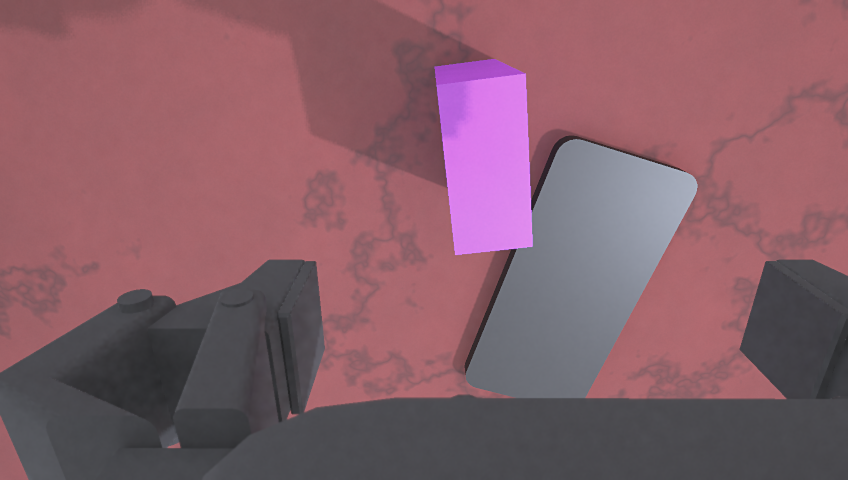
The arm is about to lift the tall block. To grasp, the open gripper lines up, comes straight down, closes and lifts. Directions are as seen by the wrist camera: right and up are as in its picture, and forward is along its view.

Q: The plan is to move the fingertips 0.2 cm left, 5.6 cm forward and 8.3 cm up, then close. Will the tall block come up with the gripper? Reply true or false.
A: false

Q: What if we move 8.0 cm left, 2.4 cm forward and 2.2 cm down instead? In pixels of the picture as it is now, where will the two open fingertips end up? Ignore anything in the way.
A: (11, 382) and (349, 383)

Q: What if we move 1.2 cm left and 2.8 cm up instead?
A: (260, 161) and (688, 160)

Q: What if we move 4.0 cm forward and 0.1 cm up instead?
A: (351, 282) and (653, 282)

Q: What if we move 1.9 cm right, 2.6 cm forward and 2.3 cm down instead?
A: (420, 386) and (758, 387)
